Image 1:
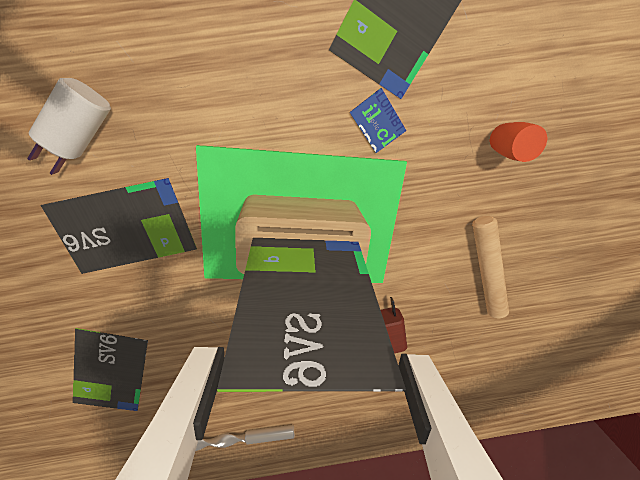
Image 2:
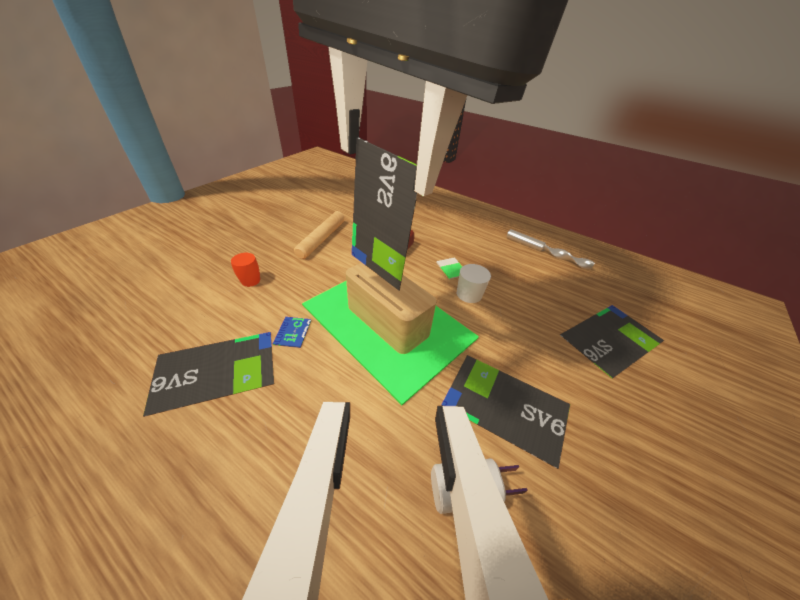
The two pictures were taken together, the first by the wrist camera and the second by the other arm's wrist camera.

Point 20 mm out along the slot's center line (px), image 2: (378, 272)
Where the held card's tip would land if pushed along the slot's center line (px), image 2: (374, 295)
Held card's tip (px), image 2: (374, 271)
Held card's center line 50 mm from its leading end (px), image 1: (309, 305)

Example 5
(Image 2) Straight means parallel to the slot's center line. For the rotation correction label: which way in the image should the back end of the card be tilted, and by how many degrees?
Left, 5°

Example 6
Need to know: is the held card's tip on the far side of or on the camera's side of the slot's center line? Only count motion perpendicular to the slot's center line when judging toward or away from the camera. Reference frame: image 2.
Camera's side

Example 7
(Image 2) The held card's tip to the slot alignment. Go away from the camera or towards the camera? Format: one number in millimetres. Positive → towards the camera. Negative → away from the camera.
-5.0
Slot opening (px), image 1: (305, 231)

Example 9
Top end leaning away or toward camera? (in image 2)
away

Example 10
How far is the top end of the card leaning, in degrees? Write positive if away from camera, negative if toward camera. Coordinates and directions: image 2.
+2°
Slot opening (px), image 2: (378, 291)
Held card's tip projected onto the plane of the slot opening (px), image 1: (304, 222)
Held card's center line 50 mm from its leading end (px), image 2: (380, 210)
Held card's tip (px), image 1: (306, 240)

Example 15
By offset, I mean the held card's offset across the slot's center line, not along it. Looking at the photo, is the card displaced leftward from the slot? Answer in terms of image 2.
Yes

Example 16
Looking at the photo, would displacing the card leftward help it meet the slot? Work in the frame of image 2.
No
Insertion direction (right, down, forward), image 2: [-0.06, 0.72, 0.69]
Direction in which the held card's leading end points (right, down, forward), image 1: [-0.06, -0.50, 0.86]
